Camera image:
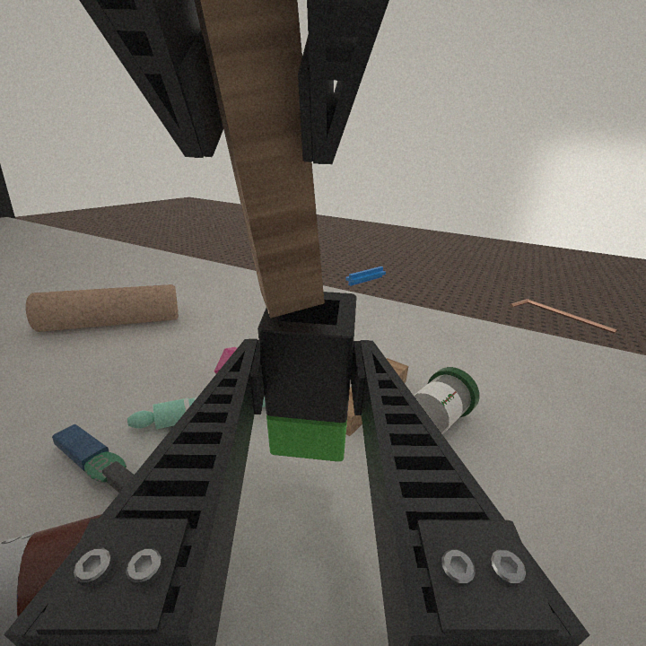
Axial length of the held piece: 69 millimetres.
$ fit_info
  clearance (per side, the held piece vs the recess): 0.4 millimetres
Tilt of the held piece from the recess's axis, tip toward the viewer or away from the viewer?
away
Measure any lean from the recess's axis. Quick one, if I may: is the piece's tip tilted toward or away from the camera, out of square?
Away
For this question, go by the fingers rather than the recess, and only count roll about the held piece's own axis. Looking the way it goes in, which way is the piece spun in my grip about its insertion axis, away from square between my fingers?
Counterclockwise
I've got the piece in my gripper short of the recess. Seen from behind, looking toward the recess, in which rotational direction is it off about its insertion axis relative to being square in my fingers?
Counter-clockwise
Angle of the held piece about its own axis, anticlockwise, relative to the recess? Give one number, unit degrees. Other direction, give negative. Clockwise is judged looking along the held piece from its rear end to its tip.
+24.6
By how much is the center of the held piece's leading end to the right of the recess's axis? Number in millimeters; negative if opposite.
-5.3
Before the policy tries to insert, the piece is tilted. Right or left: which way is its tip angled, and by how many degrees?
Right, 5.6 degrees
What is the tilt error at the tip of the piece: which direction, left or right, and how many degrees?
Right, 5.6°
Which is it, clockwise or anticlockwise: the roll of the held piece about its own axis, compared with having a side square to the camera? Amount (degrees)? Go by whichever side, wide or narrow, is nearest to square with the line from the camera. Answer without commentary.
anticlockwise, 9.8°
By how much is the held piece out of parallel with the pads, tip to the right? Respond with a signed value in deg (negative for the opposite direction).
+5.1
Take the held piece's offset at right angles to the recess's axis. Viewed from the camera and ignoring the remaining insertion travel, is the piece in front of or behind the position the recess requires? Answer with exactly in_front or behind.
behind
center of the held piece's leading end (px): (291, 298)
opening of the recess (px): (310, 310)
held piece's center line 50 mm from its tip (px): (260, 105)
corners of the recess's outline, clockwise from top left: (286, 296), (339, 300), (336, 325), (277, 320)
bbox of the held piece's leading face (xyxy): [261, 279, 324, 318]
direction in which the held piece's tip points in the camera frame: [0.08, 0.73, 0.68]
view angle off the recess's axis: 56.6°
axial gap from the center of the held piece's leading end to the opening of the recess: 3.1 mm
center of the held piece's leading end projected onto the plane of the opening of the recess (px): (292, 307)
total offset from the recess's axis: 5.6 mm
